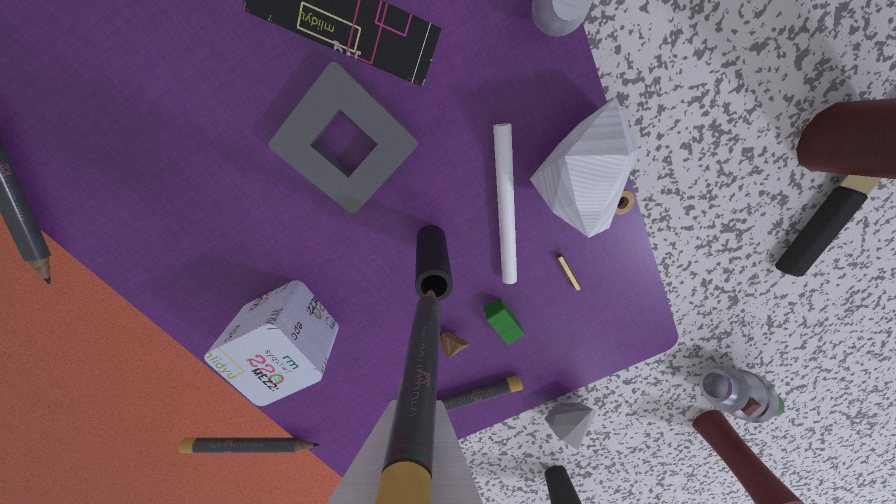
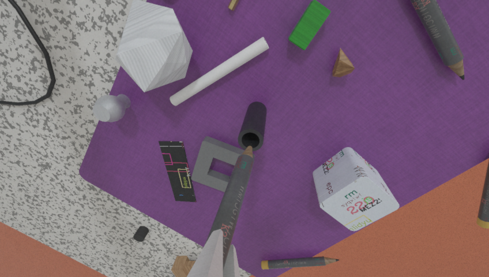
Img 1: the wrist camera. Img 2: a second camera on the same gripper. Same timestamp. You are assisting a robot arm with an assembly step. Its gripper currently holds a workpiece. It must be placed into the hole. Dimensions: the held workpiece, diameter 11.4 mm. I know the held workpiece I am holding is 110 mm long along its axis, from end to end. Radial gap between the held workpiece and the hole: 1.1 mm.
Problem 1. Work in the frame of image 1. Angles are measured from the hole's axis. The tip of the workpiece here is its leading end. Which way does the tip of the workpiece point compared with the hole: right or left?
Right
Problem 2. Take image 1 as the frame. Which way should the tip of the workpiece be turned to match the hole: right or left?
Left
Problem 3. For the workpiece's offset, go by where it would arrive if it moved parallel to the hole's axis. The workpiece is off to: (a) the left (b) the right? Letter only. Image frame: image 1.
a
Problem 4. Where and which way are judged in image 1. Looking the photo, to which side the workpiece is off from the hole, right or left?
Left
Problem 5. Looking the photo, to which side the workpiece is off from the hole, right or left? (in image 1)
Left
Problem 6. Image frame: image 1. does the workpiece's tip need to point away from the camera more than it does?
no
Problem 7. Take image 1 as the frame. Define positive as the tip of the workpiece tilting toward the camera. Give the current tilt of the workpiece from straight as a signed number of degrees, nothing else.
-8.1
